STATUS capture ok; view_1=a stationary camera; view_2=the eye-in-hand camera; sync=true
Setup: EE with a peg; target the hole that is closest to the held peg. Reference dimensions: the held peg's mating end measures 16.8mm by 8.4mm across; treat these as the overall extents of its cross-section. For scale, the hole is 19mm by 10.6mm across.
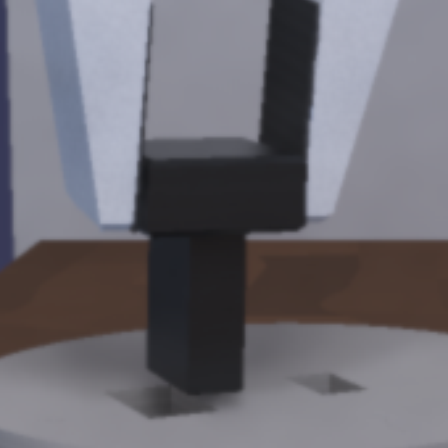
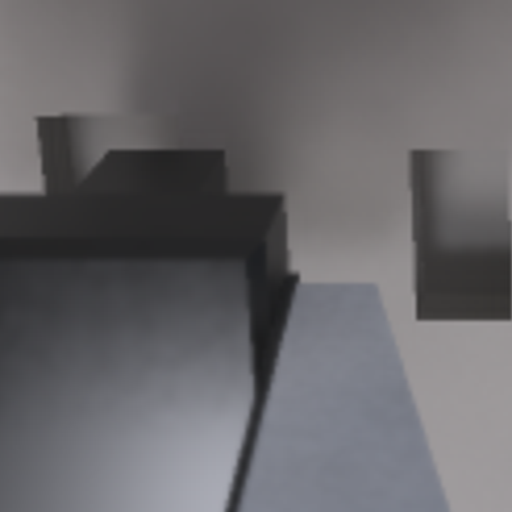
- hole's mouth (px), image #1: (160, 401)
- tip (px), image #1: (193, 381)
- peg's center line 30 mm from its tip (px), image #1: (197, 173)
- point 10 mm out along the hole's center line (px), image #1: (158, 332)
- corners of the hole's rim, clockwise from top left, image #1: (102, 392), (170, 385), (220, 411), (149, 418)
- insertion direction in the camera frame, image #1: [0.02, 0.99, 0.11]
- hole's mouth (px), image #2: (119, 239)
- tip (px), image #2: (176, 259)
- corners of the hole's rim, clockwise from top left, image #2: (35, 115), (177, 114), (199, 356), (64, 357)
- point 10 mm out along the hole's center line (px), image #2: (84, 277)
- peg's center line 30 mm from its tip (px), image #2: (83, 415)
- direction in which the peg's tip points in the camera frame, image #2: [0.00, -0.39, 0.92]
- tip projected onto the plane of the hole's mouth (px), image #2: (184, 250)
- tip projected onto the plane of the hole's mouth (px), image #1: (194, 399)

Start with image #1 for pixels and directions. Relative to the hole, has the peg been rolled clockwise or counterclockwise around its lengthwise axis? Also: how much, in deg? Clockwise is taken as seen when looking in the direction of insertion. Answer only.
clockwise, 0.9°

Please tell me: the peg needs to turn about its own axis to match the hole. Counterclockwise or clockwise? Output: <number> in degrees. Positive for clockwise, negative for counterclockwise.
-0.9

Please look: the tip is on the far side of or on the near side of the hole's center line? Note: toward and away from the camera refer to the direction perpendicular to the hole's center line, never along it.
far side

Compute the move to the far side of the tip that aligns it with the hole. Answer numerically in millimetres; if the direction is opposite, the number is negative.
-0.9

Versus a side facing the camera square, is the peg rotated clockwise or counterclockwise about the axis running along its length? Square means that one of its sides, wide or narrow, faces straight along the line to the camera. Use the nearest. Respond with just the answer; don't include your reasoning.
counterclockwise

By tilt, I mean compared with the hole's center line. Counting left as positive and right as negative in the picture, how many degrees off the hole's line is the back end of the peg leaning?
-2.2°

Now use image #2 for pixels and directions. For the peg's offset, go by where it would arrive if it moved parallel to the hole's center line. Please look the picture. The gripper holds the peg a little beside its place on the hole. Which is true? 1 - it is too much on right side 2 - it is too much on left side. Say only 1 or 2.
1

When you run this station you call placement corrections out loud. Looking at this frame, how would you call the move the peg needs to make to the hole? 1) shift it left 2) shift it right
1
